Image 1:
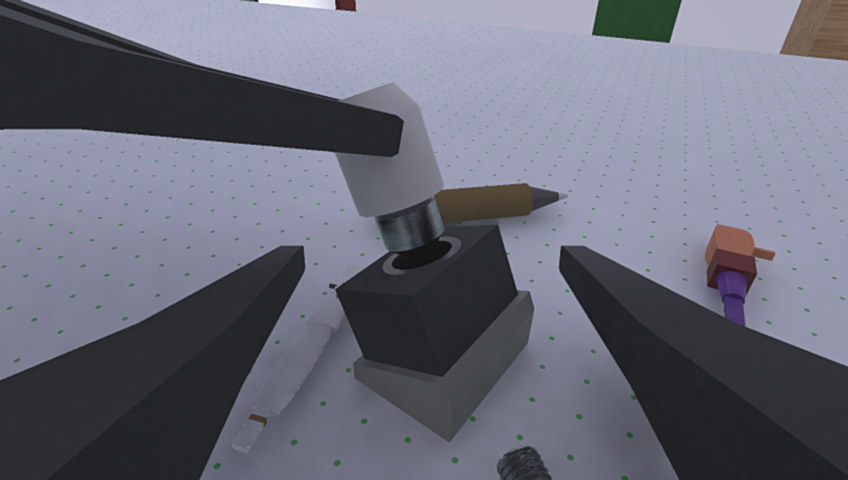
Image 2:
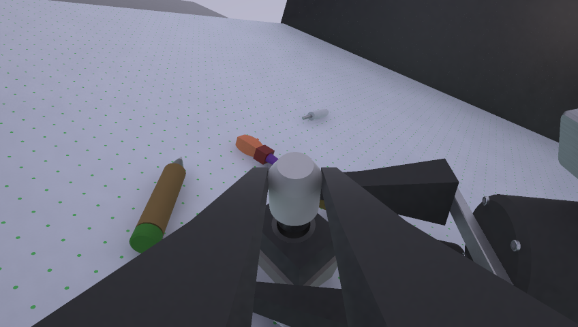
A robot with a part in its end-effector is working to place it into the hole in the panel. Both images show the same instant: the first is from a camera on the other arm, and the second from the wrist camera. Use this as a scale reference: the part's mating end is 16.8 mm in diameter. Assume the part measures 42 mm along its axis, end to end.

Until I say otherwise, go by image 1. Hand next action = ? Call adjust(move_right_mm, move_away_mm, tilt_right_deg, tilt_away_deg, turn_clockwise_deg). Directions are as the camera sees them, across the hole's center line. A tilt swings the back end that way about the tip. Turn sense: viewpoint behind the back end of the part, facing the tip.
adjust(0.2, 0.0, 0, 0, 0)
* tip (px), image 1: (417, 245)
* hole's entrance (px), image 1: (421, 254)
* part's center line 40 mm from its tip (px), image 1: (366, 100)
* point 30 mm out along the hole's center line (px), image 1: (384, 150)
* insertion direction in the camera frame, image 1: [0.31, 0.90, 0.31]
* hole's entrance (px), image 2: (293, 223)
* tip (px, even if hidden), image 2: (293, 220)
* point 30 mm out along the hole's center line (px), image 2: (294, 187)
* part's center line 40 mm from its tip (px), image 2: (295, 168)
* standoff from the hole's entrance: 2.8 mm
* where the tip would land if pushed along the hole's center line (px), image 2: (293, 224)
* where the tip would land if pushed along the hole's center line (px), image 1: (421, 254)
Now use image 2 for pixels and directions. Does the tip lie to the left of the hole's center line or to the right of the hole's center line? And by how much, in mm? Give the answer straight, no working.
0.0 mm
